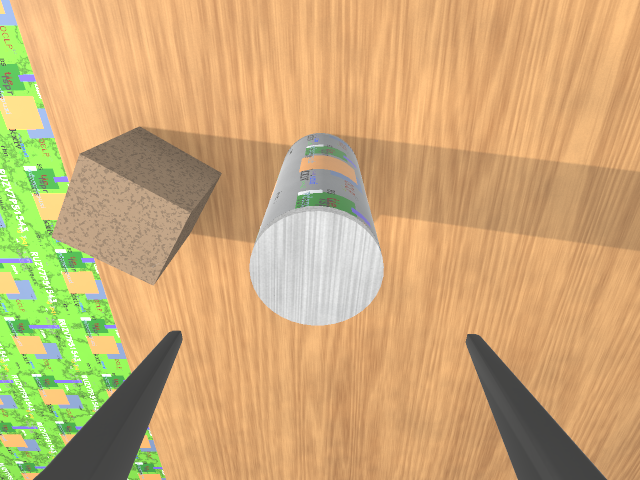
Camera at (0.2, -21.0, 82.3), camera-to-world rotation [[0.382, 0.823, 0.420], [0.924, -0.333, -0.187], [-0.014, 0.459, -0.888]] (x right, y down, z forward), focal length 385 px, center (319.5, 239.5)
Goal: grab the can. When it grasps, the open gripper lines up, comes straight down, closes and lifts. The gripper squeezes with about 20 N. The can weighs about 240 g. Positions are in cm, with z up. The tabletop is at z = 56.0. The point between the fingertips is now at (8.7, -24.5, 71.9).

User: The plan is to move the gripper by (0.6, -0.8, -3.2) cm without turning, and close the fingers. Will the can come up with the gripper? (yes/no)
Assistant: no

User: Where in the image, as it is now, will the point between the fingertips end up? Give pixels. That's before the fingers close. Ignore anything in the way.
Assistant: (312, 301)

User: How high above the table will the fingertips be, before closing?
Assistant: 12.8 cm

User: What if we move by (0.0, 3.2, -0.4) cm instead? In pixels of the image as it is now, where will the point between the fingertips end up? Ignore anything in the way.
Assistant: (410, 302)

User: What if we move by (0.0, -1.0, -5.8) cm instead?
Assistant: (306, 261)

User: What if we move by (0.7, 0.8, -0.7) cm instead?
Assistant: (351, 332)

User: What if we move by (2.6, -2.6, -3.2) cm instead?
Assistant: (293, 345)
